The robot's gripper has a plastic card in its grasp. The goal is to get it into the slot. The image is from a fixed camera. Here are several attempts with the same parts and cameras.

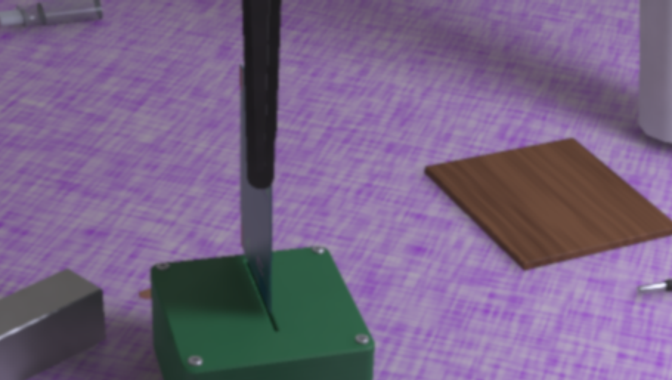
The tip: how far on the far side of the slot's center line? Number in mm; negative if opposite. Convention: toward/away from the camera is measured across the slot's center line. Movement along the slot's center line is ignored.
9.3
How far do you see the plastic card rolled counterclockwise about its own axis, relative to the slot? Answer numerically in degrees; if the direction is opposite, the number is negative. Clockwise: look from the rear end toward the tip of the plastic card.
0
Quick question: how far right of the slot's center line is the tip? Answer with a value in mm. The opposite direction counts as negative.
-2.3
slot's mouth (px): [261, 294]
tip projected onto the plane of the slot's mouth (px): [255, 282]
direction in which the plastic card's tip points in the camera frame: [-0.10, 0.81, 0.58]

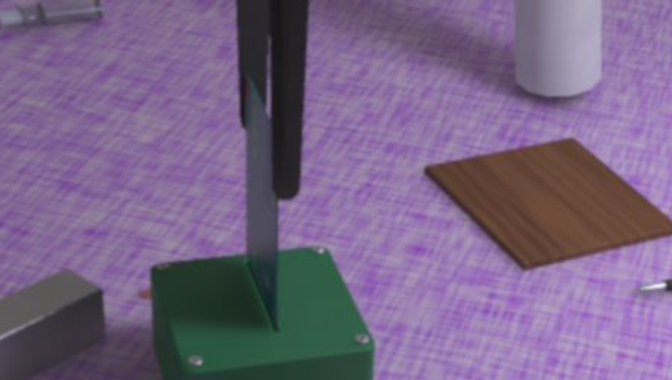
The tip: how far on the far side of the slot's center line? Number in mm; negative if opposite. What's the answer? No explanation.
0.0
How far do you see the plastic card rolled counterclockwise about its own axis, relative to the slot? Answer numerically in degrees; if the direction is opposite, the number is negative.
0
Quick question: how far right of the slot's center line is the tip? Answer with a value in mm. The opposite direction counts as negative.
0.0
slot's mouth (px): [261, 294]
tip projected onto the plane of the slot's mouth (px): [261, 294]
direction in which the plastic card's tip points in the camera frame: [-0.10, 0.81, 0.58]

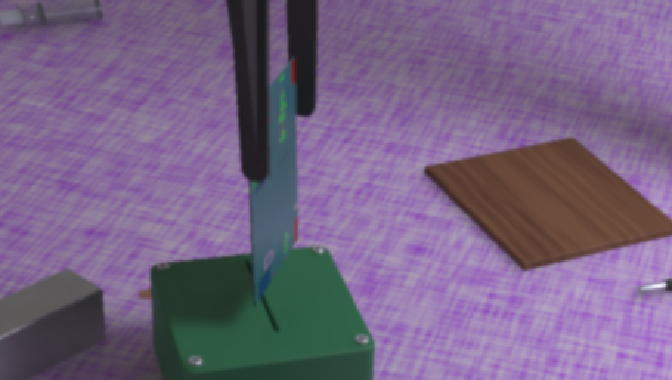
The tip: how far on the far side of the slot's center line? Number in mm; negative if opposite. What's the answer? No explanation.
1.6
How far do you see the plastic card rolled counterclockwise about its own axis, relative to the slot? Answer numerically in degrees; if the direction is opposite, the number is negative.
-33
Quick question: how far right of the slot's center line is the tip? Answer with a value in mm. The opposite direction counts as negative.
6.3
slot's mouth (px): [261, 294]
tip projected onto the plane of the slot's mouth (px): [276, 292]
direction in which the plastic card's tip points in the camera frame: [-0.07, 0.81, 0.59]

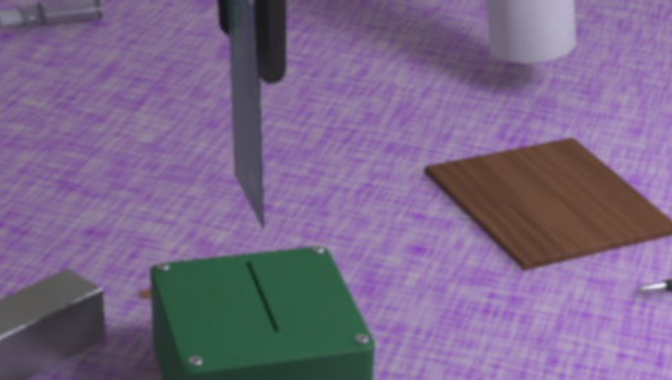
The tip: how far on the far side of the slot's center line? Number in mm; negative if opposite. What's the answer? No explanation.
0.8
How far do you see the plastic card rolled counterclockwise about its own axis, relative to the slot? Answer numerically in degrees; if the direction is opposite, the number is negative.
-1
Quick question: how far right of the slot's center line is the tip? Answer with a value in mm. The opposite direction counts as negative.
-5.0
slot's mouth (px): [261, 294]
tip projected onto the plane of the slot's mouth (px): [249, 293]
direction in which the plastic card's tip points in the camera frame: [-0.06, 0.87, 0.50]

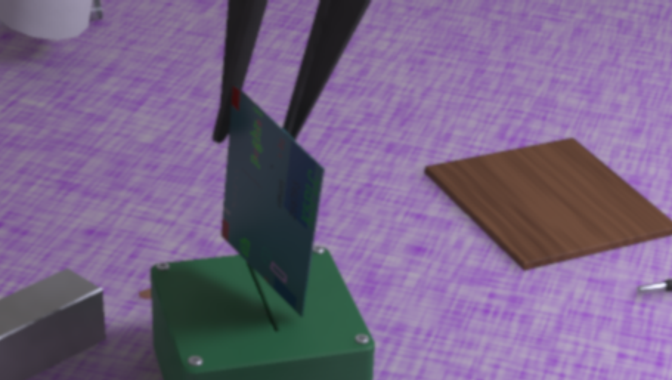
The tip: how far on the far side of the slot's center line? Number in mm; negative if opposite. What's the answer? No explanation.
0.0
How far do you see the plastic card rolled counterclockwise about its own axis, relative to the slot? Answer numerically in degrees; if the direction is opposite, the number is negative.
26
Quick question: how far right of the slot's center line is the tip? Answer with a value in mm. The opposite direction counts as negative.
0.0
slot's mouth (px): [261, 294]
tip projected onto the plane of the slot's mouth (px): [261, 294]
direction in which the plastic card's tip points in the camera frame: [-0.20, 0.62, 0.76]

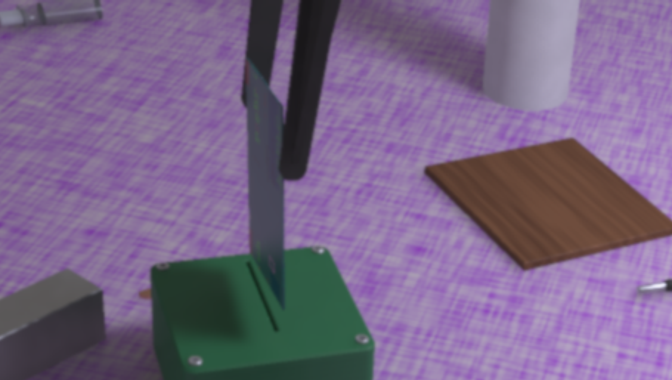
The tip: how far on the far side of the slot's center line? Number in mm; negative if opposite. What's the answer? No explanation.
-8.8
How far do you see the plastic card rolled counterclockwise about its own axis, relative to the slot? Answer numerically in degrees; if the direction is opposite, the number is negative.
1
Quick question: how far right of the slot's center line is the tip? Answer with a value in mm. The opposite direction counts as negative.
2.2
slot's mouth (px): [261, 294]
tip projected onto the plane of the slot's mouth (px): [266, 306]
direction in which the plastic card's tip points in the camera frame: [-0.07, 0.86, 0.50]

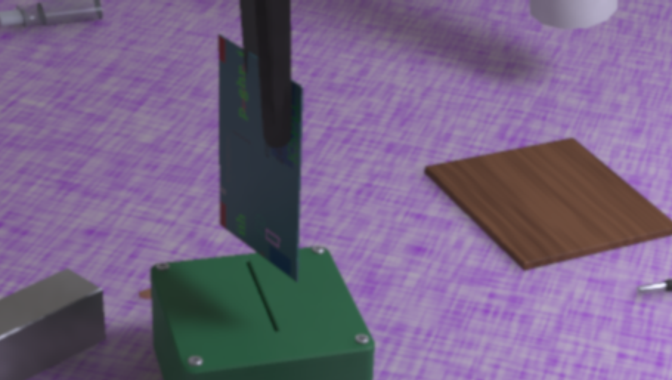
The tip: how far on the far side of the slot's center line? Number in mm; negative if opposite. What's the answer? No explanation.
-2.8
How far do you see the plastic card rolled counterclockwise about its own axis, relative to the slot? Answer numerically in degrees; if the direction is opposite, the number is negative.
22
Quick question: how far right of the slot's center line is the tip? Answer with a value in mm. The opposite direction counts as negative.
-1.4
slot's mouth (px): [261, 294]
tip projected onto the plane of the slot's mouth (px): [257, 298]
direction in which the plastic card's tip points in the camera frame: [-0.11, 0.82, 0.57]
